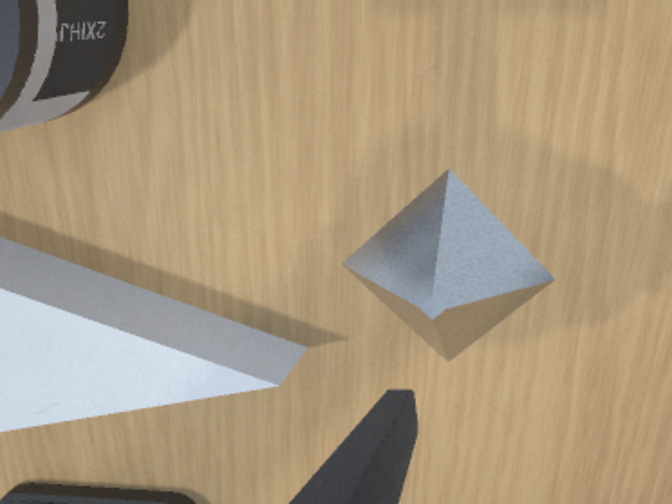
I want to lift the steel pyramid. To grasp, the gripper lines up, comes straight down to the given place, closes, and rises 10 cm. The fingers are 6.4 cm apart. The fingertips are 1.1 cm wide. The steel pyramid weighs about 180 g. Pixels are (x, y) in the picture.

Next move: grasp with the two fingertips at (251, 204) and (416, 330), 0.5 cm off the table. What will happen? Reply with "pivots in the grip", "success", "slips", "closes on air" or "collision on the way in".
collision on the way in
